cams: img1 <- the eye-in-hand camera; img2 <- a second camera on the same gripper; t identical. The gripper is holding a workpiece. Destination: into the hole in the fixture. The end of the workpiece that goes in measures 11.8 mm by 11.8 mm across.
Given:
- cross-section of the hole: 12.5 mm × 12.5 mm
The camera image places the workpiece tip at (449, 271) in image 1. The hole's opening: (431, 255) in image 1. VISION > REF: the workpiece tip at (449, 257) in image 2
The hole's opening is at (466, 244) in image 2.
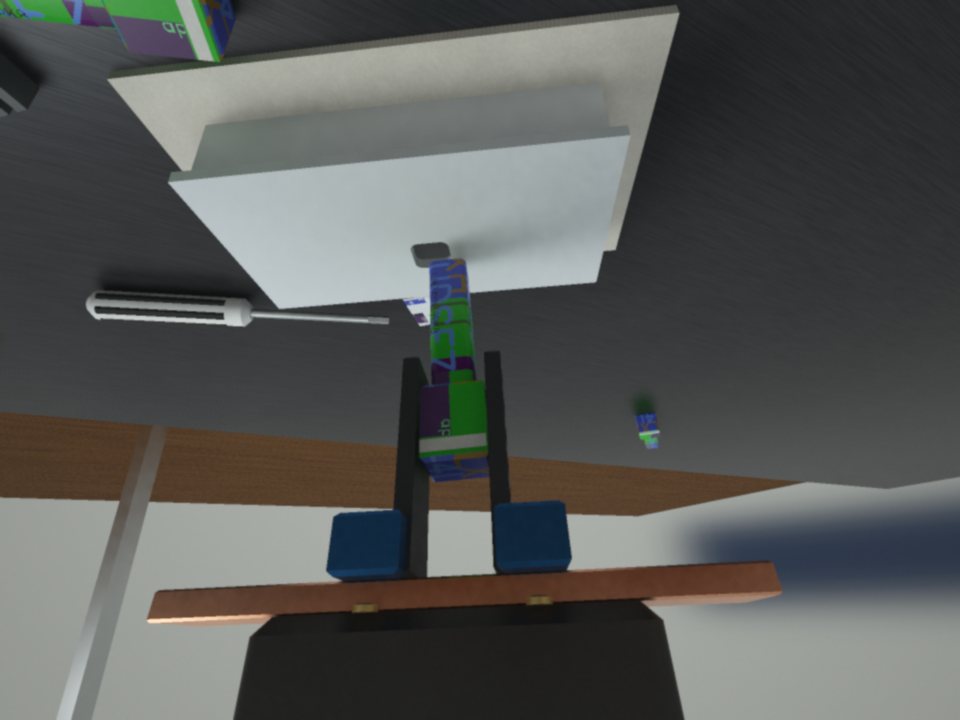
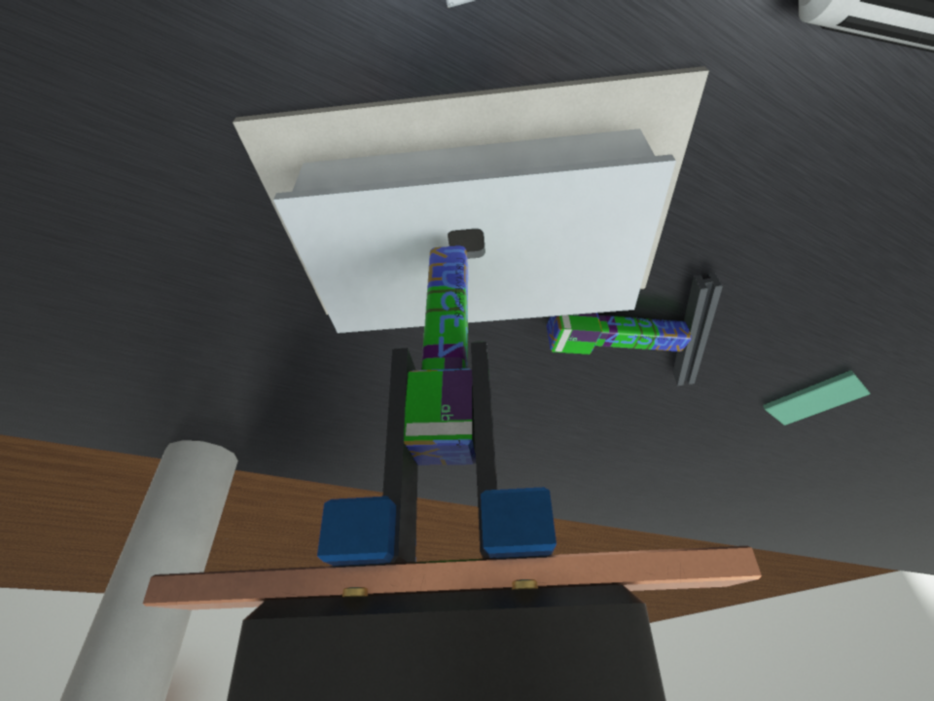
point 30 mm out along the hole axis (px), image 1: (431, 334)
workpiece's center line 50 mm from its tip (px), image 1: (456, 409)
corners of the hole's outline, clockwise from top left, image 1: (408, 244), (447, 241), (453, 265), (416, 268)
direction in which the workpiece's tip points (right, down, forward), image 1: [-0.07, -0.84, 0.54]
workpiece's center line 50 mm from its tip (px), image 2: (444, 395)
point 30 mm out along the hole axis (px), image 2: (468, 308)
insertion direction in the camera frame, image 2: [-0.02, -0.78, 0.62]
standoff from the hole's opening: 7 mm
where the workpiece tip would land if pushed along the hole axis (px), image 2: (449, 245)
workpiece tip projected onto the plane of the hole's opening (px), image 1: (448, 254)
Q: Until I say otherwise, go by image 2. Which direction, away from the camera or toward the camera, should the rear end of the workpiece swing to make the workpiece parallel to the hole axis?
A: toward
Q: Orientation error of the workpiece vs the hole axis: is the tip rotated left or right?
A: right
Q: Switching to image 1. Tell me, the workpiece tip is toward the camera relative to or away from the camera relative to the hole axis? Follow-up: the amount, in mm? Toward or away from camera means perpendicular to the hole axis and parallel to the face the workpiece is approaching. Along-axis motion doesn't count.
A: toward, 1 mm
